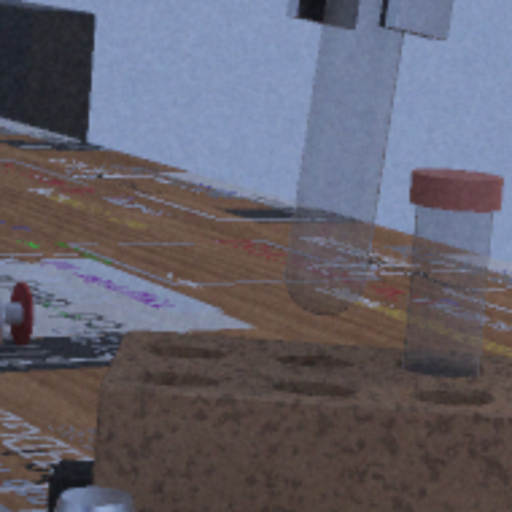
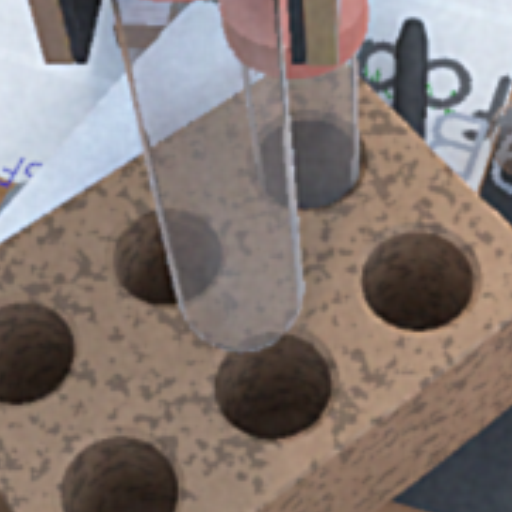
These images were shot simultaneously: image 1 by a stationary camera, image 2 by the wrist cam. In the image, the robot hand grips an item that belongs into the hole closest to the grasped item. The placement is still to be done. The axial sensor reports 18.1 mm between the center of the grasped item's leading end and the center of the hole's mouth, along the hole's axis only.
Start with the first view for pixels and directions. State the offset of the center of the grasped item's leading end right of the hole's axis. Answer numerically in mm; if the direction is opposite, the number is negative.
-0.1
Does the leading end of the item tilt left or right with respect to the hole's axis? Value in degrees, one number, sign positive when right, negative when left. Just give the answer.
-4
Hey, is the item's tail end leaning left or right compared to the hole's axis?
Right
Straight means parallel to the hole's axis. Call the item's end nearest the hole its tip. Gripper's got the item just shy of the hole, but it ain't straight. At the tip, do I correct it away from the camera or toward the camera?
Away
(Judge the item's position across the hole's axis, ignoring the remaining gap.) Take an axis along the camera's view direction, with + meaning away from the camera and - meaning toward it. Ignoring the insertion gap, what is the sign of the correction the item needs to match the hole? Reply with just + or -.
-
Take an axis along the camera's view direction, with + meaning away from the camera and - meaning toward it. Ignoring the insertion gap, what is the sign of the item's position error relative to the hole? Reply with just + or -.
+
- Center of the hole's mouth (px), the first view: [314, 385]
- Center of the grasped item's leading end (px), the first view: [319, 314]
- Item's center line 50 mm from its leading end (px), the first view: [348, 129]
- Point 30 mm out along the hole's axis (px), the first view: [323, 273]
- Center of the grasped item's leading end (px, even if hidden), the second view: [245, 321]
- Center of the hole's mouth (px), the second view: [272, 382]
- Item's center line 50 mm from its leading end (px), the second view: [217, 142]
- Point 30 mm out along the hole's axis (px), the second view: [259, 315]
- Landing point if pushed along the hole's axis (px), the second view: [254, 361]
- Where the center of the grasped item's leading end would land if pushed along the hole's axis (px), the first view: [313, 380]
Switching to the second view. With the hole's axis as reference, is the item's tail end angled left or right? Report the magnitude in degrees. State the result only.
Right, 1°
